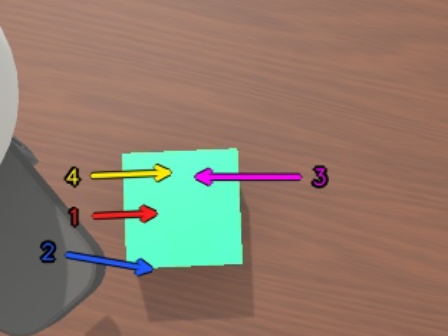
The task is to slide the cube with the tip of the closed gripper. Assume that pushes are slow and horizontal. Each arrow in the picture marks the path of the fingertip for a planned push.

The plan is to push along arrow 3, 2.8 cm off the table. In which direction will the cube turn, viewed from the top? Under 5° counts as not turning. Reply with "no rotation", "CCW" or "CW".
CCW
